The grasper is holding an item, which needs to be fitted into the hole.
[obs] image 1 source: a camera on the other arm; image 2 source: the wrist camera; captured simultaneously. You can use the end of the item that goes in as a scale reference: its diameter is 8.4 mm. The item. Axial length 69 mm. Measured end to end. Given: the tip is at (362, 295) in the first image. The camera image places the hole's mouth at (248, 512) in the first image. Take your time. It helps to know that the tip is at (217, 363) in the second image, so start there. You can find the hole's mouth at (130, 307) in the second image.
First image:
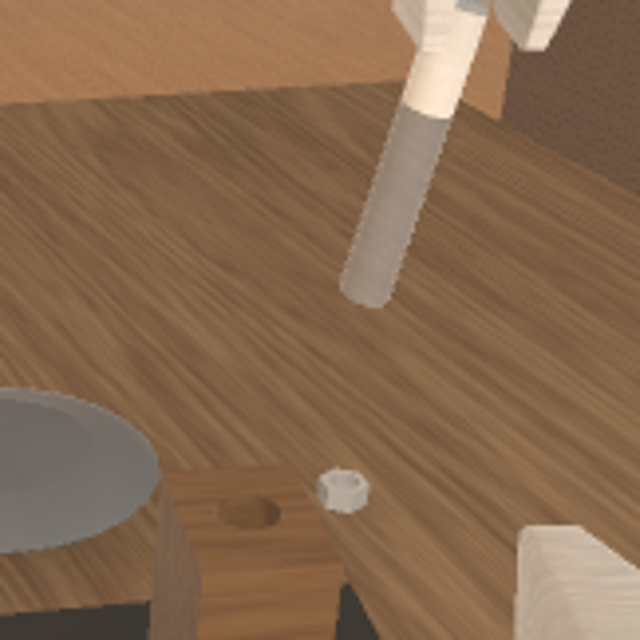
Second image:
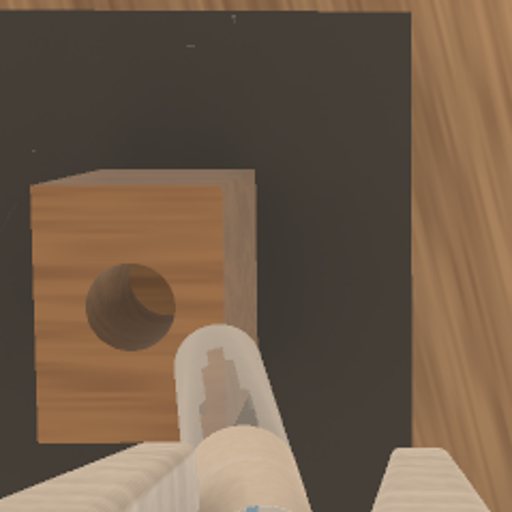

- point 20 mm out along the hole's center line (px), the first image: (259, 407)
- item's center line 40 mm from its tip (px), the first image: (439, 70)
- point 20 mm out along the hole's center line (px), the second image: (98, 333)
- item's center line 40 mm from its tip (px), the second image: (247, 508)
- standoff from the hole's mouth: 39.7 mm
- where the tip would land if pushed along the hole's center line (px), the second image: (255, 306)
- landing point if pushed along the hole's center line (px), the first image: (336, 505)
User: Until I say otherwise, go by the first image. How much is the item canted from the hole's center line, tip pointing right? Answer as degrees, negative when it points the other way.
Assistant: -11
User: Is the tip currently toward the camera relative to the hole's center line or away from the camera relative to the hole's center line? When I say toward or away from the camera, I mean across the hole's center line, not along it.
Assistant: away
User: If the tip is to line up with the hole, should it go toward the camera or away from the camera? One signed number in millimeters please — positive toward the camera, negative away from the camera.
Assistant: +5.1
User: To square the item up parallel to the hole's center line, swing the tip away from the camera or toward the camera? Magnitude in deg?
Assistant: toward, 1°
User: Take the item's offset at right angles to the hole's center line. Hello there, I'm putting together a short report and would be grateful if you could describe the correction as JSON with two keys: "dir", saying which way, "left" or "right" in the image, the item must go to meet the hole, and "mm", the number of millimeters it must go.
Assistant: {"dir": "left", "mm": 14.6}
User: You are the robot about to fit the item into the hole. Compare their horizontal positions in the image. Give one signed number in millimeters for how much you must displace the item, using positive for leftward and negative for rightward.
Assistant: +14.6 mm
